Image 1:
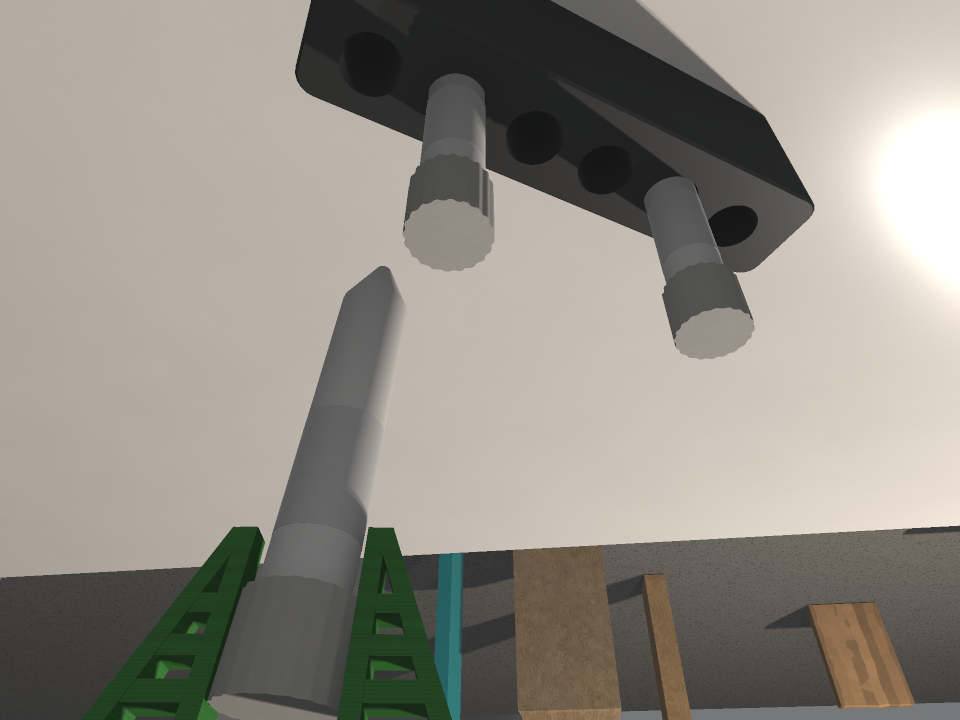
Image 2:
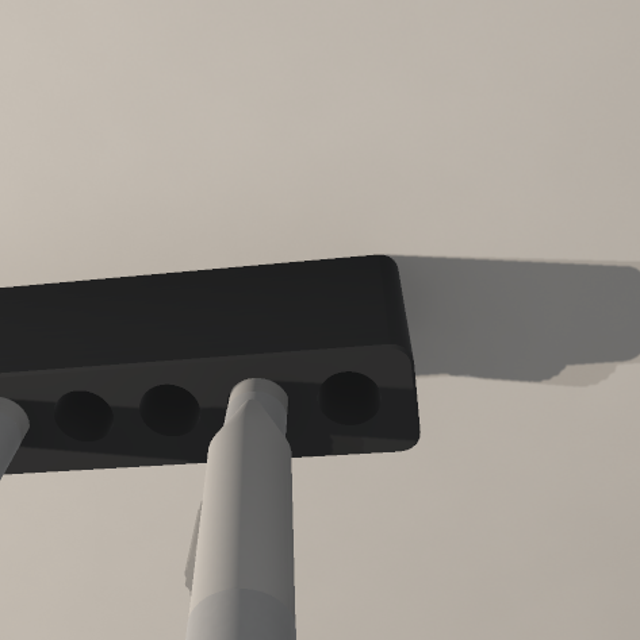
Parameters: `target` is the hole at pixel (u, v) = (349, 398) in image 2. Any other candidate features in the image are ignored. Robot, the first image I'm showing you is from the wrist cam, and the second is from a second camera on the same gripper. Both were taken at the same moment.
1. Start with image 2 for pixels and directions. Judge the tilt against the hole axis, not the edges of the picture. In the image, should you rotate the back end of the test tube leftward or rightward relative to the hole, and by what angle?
Leftward, 4°
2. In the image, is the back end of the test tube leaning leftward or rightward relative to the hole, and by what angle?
Rightward, 4°
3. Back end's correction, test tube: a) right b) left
b
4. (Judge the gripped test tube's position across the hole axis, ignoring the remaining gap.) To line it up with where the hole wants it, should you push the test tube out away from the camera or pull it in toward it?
Push out
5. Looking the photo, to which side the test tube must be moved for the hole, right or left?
Right
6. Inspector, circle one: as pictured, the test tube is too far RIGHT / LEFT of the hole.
Left
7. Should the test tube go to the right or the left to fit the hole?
It should go to the right.
